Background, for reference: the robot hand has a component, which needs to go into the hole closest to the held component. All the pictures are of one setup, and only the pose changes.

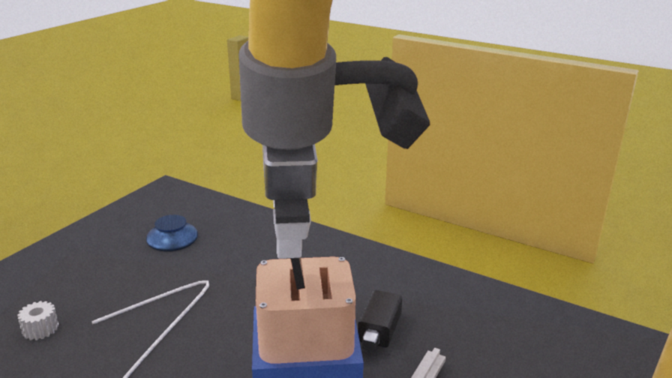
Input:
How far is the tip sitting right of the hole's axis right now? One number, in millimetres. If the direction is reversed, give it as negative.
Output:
3.2

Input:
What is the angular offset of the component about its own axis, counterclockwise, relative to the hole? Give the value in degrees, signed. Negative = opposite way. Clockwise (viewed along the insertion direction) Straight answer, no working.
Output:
2

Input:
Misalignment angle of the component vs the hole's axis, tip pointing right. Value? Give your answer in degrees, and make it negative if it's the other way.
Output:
8

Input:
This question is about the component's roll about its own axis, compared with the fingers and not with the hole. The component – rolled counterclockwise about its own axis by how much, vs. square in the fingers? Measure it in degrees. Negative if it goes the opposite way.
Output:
2

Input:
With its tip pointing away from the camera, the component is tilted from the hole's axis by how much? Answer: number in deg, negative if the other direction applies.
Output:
5

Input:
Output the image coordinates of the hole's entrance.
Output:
[294, 283]

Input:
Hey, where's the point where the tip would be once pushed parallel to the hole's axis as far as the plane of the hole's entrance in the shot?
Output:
[299, 285]

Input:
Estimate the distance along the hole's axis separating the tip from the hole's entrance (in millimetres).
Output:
12.6 mm

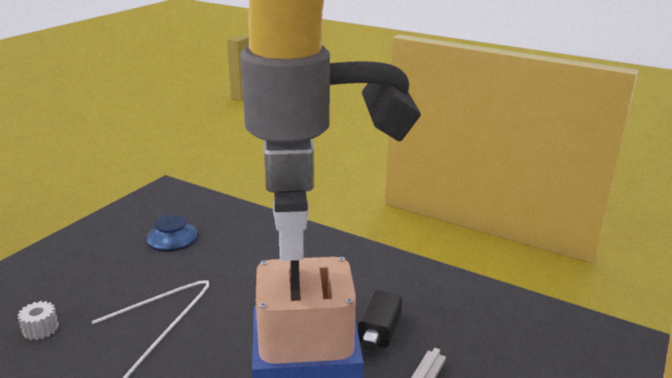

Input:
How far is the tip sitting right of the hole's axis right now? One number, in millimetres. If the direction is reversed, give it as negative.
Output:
0.0

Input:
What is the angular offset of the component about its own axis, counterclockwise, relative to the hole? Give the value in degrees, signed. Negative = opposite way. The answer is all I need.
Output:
0

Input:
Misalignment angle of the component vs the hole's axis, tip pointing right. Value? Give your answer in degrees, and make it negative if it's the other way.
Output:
0

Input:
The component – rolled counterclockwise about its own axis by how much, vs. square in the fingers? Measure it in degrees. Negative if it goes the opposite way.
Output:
0

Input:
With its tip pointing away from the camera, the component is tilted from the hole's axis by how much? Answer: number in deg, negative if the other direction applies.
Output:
0

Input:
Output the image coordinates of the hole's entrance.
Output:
[294, 283]

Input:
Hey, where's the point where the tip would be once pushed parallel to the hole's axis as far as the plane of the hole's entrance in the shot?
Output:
[294, 283]

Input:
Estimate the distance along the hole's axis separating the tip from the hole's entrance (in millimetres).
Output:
0.3 mm
